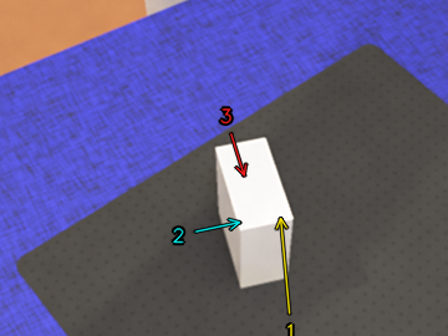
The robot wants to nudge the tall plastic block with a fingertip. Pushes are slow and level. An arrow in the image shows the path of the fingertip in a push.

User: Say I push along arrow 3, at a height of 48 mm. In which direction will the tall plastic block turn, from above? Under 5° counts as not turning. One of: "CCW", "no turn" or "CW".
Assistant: no turn
